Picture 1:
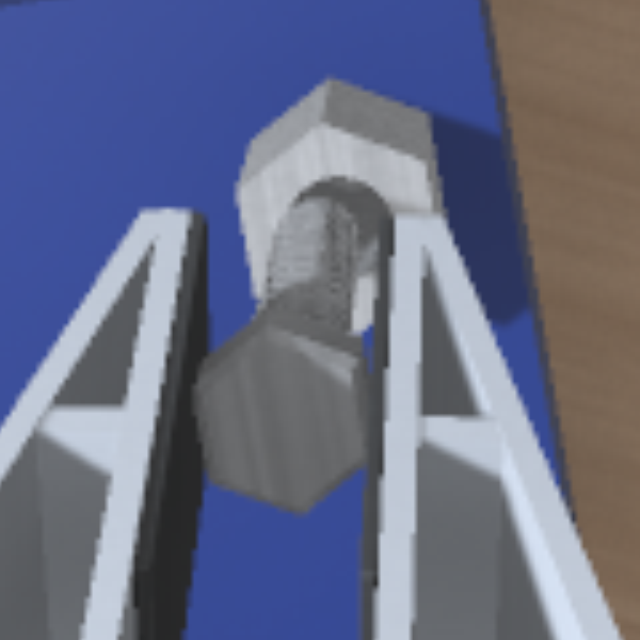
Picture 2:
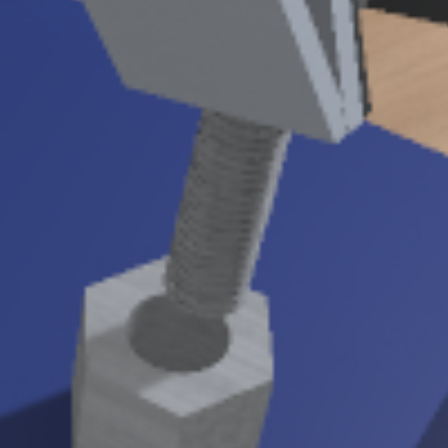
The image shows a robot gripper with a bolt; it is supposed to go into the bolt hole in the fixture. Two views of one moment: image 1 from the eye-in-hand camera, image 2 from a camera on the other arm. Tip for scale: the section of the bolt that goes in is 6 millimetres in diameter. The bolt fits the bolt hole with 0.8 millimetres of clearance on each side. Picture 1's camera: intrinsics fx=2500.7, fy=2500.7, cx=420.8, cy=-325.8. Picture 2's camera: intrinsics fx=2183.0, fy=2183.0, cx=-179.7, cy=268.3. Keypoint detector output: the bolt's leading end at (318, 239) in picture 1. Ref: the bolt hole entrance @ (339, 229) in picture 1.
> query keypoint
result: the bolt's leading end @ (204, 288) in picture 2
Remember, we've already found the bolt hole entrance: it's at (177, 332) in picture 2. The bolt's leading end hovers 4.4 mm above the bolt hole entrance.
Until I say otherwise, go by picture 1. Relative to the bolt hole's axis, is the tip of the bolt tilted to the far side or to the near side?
Far side
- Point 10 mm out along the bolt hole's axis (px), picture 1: (332, 279)
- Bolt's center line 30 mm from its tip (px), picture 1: (288, 397)
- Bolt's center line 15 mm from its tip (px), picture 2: (240, 143)
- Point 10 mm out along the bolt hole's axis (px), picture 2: (195, 239)
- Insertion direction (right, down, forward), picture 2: [0.00, 0.66, 0.75]
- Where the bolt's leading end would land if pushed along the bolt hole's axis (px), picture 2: (196, 328)
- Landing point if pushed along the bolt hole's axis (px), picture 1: (321, 218)
